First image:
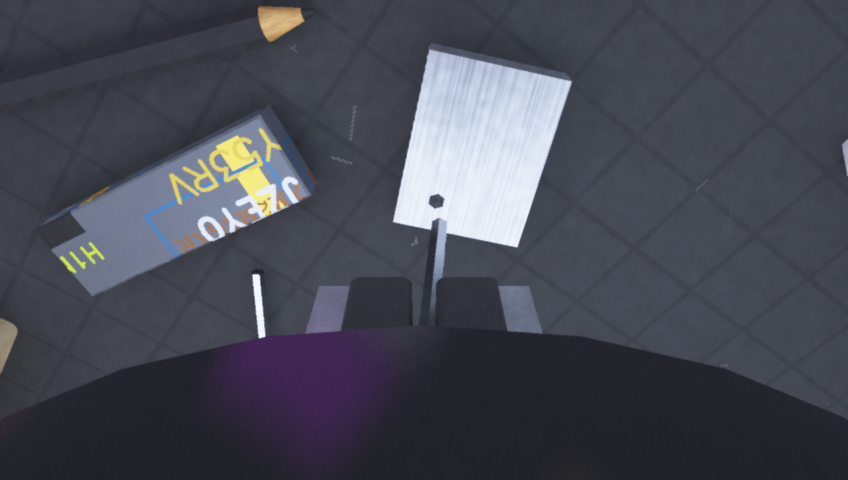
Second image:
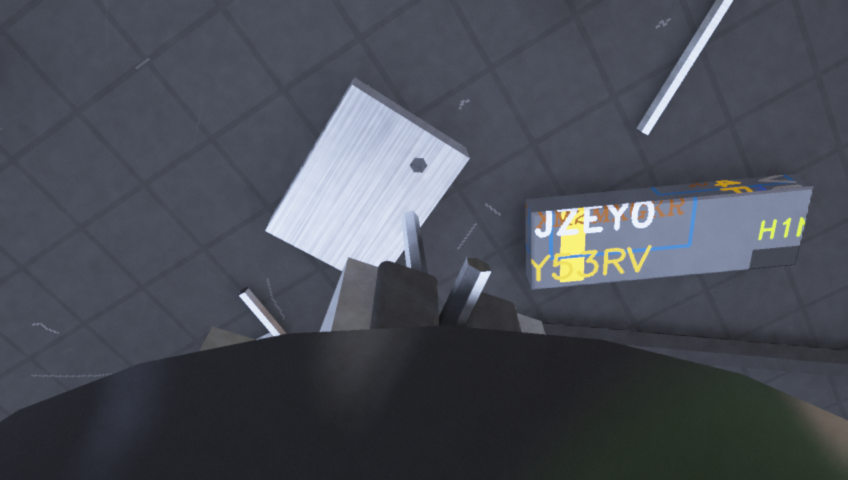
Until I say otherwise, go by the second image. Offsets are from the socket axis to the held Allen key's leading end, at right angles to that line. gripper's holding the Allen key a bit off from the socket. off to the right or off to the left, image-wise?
to the left
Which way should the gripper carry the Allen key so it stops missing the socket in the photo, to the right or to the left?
It should carry it to the right.
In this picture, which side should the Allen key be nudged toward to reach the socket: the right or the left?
It should be nudged toward the right.
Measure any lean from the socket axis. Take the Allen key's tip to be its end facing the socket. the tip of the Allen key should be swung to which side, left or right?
right
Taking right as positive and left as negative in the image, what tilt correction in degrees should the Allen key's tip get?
2.5°
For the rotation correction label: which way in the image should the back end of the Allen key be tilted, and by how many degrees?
Left, 2.5°
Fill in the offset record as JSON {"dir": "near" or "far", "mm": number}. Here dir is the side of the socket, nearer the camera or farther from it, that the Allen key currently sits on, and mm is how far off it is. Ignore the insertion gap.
{"dir": "far", "mm": 3.6}
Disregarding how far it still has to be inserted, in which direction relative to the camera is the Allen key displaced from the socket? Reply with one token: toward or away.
away
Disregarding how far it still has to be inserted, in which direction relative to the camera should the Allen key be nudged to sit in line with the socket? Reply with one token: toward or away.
toward
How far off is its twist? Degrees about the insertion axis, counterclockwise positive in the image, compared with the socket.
+12.0
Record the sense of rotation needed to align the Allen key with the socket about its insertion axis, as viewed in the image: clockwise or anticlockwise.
clockwise
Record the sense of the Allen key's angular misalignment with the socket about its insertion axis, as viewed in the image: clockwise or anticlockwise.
anticlockwise
